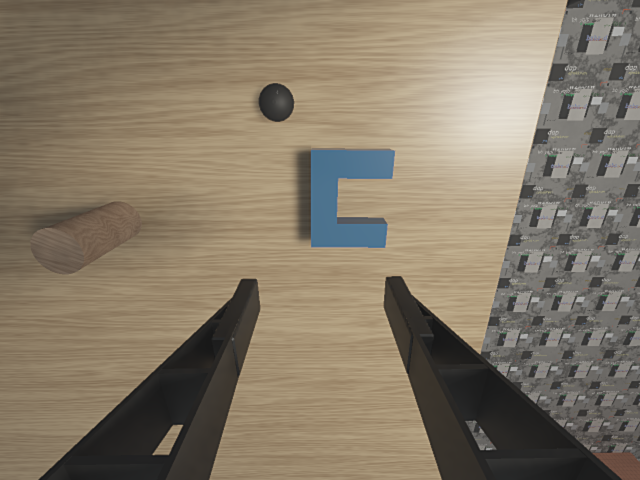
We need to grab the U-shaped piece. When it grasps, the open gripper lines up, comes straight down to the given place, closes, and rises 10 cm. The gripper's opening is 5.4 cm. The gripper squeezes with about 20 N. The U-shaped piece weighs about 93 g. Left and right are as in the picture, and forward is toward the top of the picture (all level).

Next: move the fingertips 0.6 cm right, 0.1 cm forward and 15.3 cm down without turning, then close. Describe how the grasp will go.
The fingers miss it, and close on air.
